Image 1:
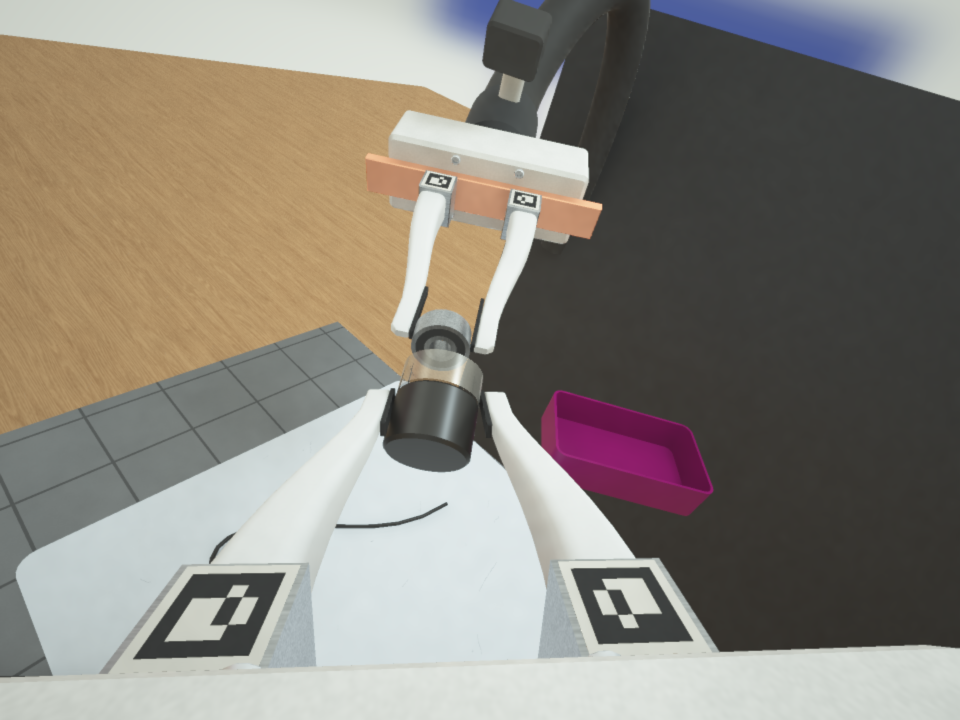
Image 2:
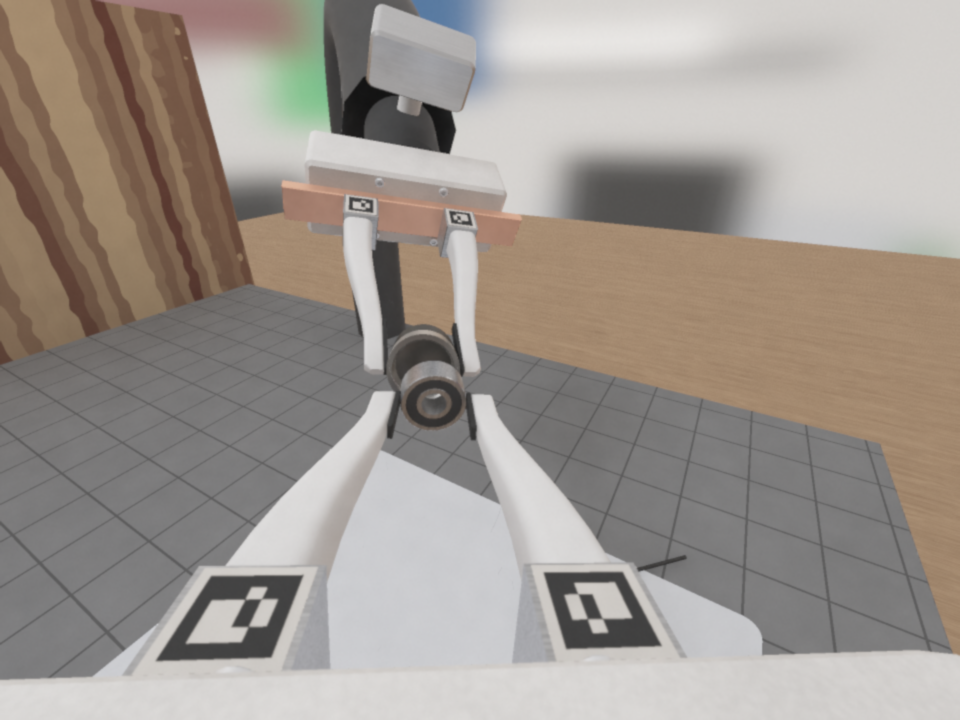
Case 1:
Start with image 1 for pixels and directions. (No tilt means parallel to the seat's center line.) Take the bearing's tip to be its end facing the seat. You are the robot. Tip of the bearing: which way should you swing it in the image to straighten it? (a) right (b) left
b

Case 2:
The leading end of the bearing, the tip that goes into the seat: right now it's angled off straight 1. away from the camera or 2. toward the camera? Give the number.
2

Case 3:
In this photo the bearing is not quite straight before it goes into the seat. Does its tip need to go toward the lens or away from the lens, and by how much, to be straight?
Away from the lens, 15°

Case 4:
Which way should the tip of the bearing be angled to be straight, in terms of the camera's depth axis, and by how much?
Away from the camera, 15°

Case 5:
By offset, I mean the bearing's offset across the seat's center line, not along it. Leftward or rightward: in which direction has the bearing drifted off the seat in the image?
Leftward

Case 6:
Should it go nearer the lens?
Yes
